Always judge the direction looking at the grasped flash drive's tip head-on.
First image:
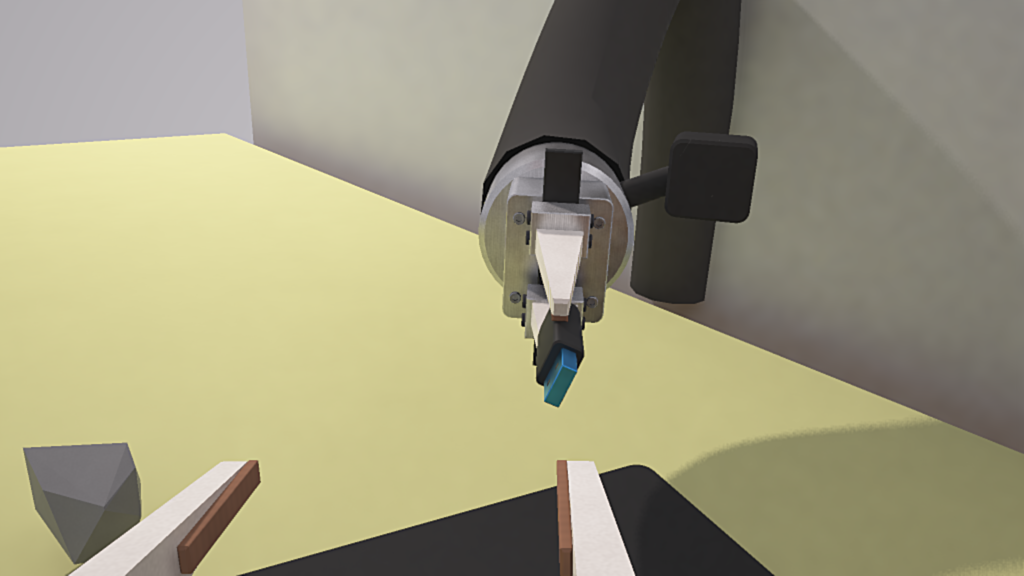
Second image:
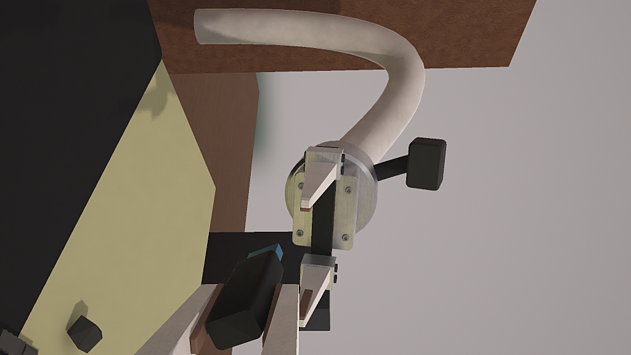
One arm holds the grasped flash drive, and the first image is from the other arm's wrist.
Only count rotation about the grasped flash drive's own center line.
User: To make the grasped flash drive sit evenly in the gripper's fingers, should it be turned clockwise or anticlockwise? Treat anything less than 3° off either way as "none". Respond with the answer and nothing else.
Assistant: anticlockwise
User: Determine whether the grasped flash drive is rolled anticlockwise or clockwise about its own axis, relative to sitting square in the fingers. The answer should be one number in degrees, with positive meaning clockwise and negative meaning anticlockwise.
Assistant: 21
